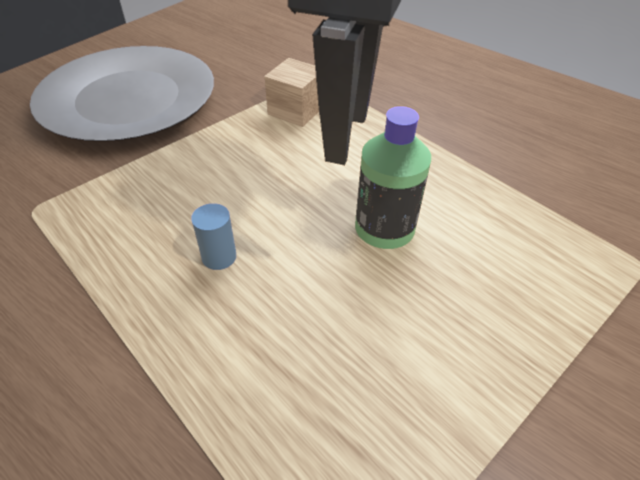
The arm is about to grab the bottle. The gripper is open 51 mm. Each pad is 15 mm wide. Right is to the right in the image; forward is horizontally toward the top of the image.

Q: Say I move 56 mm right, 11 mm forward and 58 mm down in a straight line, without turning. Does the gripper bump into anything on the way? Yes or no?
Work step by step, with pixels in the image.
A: Path of the gripper's tip: (346, 140) to (406, 188)
Height above the table: 156 mm to 99 mm
After 65 mm, a finger hits the bottle at (394, 154).
Answer: Yes
